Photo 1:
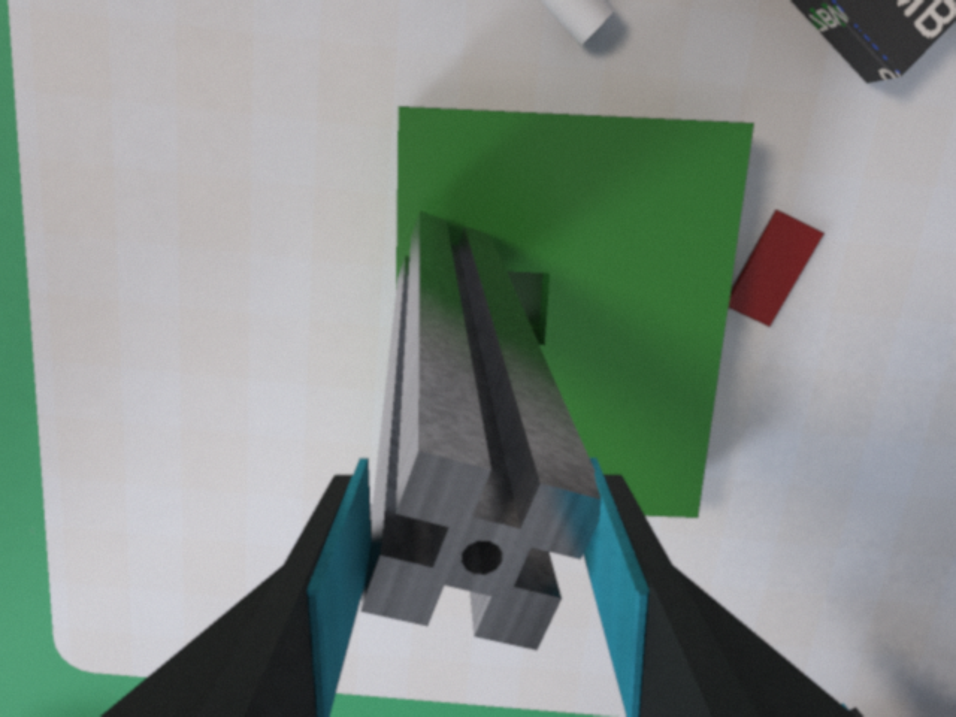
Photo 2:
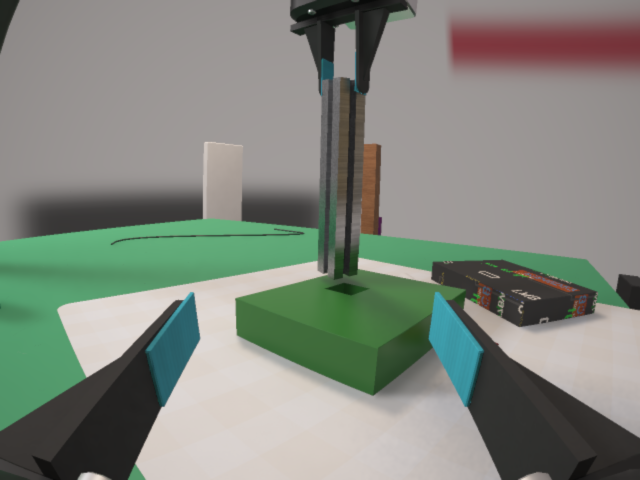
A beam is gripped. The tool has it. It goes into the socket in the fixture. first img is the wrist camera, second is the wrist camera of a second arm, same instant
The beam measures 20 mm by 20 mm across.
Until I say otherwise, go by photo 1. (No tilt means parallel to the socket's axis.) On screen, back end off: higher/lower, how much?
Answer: Lower, 6°
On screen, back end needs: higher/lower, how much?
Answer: Higher, 6°
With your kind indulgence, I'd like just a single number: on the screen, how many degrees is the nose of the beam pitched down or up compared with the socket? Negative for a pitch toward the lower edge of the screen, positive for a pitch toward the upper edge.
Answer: +6°
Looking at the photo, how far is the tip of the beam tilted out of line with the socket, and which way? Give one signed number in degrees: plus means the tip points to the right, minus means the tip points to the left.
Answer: -4°
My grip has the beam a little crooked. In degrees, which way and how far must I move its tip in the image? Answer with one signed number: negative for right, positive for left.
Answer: -4°
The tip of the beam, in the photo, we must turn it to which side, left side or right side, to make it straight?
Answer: right
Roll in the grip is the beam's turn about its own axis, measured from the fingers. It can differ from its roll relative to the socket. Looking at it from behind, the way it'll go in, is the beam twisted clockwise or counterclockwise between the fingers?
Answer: clockwise
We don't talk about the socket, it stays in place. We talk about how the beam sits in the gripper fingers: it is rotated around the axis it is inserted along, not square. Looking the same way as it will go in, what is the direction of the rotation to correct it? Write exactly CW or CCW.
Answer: CCW
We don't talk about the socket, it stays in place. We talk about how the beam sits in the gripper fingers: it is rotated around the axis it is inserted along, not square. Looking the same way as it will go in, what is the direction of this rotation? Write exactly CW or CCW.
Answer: CW
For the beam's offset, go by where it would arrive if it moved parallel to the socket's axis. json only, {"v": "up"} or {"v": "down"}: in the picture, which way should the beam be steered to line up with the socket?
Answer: {"v": "down"}
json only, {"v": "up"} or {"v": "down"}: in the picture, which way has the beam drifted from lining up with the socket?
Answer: {"v": "up"}
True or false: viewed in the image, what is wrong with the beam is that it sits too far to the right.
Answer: False
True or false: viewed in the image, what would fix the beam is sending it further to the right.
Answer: True
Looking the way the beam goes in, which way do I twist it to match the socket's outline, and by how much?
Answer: Counterclockwise, 17°
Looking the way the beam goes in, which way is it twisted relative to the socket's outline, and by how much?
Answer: Clockwise, 17°
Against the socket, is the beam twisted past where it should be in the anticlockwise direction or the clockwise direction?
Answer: clockwise
